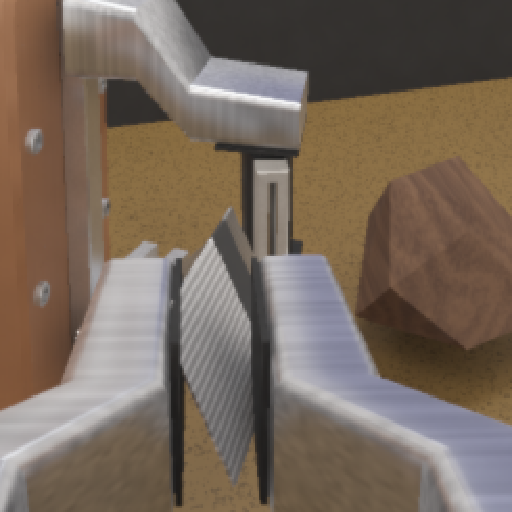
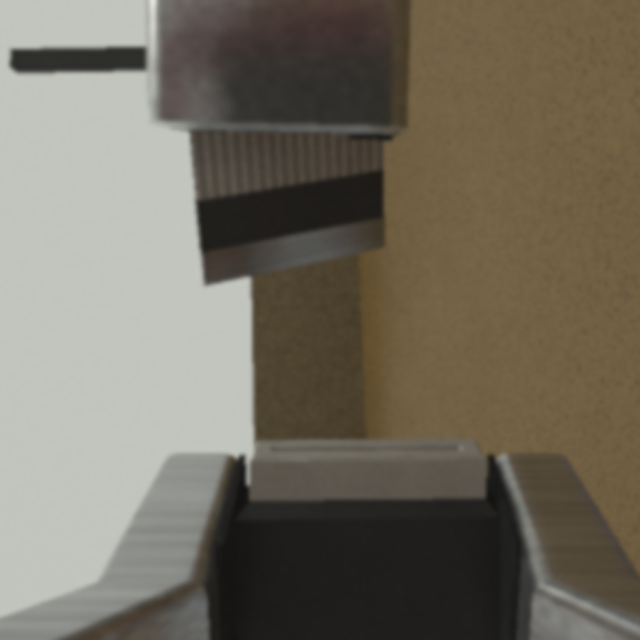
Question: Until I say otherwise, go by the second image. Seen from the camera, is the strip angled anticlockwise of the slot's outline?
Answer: Yes
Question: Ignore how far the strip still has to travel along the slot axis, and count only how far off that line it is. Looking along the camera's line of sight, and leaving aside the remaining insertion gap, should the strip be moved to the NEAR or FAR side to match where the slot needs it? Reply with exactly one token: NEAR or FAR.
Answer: FAR
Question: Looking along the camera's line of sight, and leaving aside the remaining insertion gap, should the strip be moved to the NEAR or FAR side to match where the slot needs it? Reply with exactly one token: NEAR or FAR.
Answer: FAR
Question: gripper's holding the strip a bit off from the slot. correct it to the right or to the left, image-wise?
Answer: to the right
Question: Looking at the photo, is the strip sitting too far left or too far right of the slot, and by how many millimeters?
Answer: Too far left, 8.1 mm
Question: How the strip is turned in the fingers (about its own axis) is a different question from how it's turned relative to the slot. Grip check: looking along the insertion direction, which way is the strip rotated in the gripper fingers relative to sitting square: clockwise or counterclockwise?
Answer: Counterclockwise
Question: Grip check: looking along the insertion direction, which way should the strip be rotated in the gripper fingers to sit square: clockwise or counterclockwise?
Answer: Clockwise
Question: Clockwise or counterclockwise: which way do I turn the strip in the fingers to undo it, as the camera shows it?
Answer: clockwise
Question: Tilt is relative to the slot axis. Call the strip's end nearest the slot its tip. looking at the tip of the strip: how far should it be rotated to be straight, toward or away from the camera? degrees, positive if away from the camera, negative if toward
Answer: -18.8°
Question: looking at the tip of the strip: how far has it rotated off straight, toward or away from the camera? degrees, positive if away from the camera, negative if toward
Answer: +18.8°
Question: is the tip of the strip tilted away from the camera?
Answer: yes
